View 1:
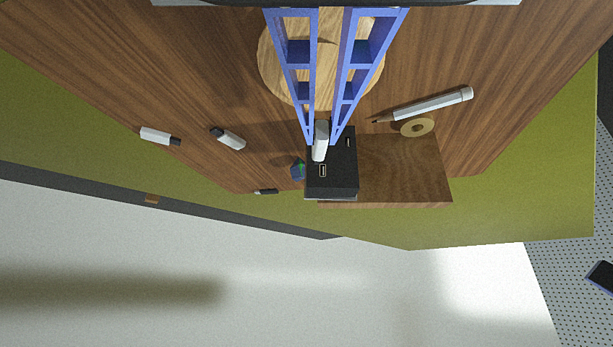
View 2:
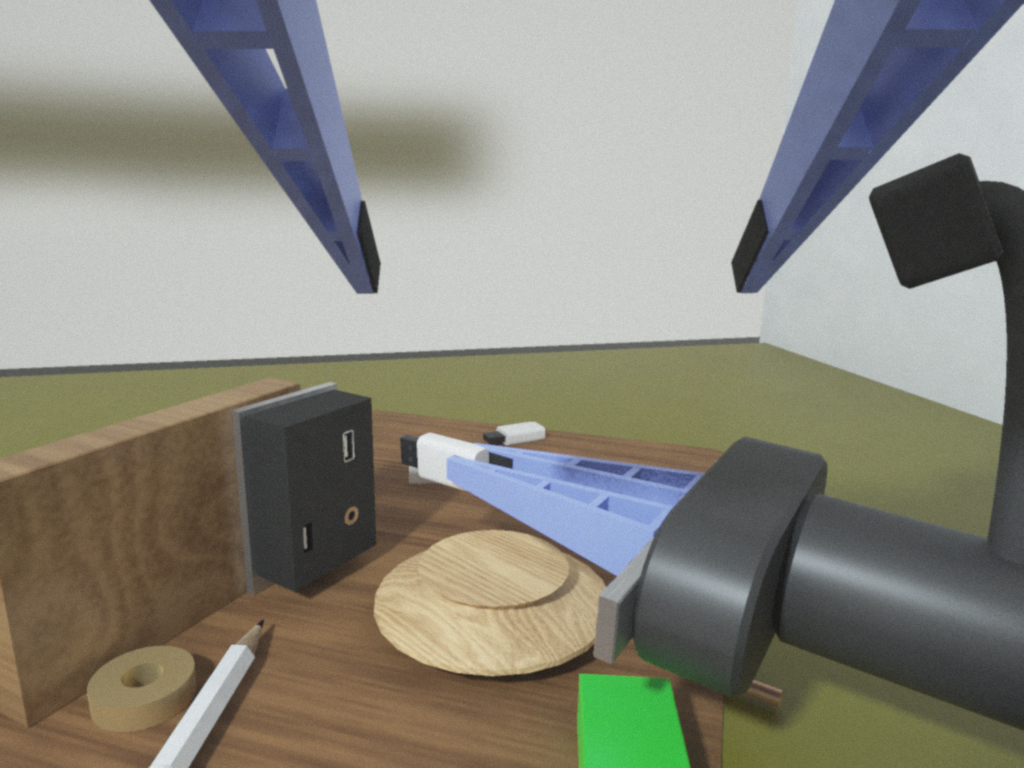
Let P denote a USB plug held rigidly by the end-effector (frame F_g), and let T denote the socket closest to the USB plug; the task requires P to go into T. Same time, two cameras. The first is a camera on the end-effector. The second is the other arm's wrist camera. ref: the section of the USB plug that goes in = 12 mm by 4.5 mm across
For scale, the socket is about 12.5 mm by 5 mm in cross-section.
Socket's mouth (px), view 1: (322, 170)
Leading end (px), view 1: (316, 158)
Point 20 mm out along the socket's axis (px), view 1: (324, 160)
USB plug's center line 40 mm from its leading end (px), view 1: (321, 131)
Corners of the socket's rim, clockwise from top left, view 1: (320, 164), (325, 164), (325, 176), (320, 176)
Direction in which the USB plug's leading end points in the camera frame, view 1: [-0.05, 0.42, 0.91]
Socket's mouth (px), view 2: (348, 446)
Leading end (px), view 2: (404, 449)
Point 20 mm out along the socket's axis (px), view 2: (383, 455)
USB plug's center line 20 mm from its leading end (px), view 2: (439, 459)
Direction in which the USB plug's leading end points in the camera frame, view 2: [-0.81, -0.16, 0.56]
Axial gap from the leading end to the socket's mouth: 25.5 mm
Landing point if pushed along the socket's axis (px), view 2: (359, 437)
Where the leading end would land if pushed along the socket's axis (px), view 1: (315, 171)

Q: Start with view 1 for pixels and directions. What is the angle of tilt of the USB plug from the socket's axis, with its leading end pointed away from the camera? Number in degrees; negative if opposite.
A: 0

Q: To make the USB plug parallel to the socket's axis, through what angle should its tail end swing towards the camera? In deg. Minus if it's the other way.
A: 0

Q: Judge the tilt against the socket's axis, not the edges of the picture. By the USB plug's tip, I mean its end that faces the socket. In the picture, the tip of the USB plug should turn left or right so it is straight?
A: right

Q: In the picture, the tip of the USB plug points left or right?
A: left

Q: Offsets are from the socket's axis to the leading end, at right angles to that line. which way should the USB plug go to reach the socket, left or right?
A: right

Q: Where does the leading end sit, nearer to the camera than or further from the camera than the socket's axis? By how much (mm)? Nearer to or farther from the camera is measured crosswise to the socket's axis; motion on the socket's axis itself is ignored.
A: Nearer, 2.7 mm

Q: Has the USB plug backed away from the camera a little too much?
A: No

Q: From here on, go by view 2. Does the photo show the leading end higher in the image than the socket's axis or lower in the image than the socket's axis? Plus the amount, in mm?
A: Higher, 4.9 mm
